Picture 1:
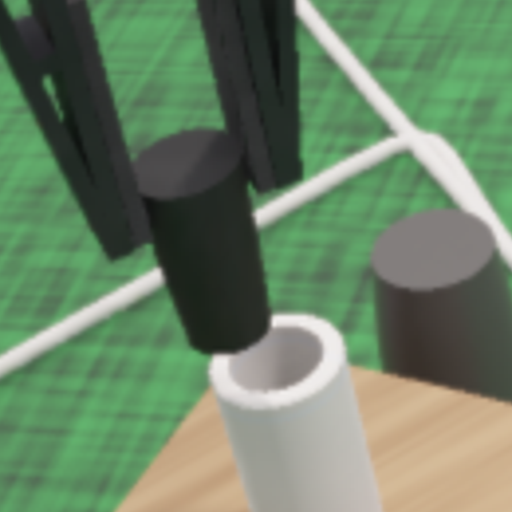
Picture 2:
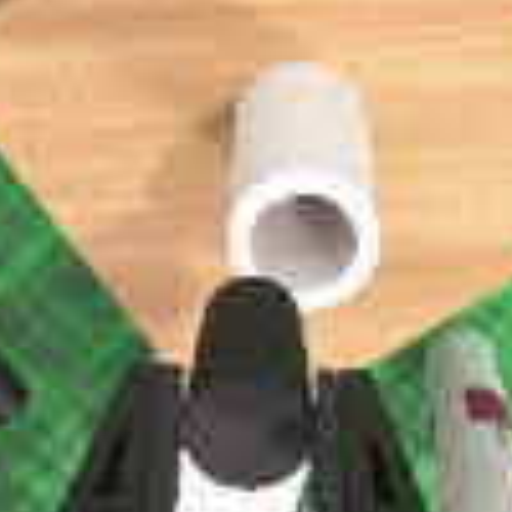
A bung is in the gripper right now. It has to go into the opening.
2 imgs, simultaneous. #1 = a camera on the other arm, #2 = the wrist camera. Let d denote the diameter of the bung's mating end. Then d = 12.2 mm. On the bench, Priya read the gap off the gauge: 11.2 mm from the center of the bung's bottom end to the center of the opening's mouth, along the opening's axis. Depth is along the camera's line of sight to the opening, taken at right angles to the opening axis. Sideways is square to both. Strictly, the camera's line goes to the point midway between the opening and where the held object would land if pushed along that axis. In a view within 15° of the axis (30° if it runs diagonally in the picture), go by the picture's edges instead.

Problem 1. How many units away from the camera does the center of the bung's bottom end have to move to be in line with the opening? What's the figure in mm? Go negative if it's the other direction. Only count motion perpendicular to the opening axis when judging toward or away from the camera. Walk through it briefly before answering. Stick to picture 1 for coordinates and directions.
Picture 1: tip at (229, 326), opening at (275, 358)
Picture 2: tip at (252, 319), opening at (303, 243)
Let g be the gap along the axis, d the offset away from picture 1's camera, and s the offset to the right in picture 1
s ≈ -4.5 mm
In picture 1 it looks 5.2 mm out along the axis: 0.76 g + 0.65 d + 0.01 s = 5.2
In picture 2 it looks 8.2 mm out along the axis: 0.42 g - 0.87 d + 0.24 s = 8.2
Solving: g = 11.3 mm, d = -5.2 mm
Answer: +5.2
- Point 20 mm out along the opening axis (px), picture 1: (243, 233)
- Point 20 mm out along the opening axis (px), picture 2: (305, 324)
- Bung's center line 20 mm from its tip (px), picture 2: (249, 411)
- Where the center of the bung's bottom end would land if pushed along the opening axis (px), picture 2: (253, 274)
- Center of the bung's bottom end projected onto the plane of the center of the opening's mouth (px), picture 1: (248, 395)

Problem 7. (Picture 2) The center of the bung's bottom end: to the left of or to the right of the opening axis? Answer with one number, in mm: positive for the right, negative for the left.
-5.6

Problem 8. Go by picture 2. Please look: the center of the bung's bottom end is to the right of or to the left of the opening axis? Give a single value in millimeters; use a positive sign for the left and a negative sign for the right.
+5.6
